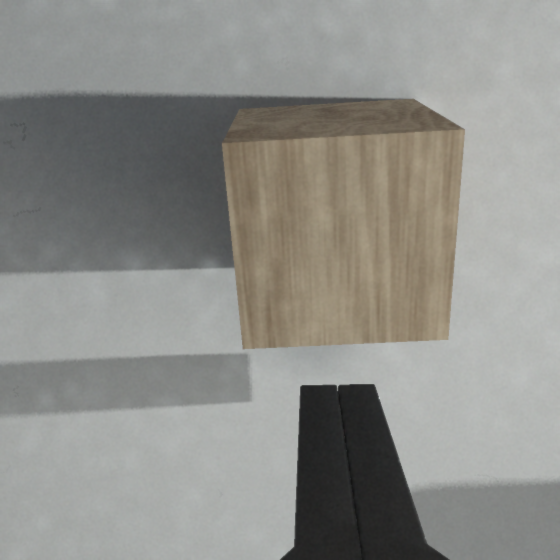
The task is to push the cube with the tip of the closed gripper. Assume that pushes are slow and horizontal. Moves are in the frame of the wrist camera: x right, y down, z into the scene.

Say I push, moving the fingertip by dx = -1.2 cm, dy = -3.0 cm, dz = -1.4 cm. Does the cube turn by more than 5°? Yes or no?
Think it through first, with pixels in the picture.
The push goes from [337, 410] to [282, 276].
In the picture, it goes mostly up.
The center of mass is at [334, 214]. Projected to the push's height, it's at [333, 210].
The push's line passes left of the center of mass.
Pushing up, left of the center of mass, turns it clockwise.
Answer: Yes
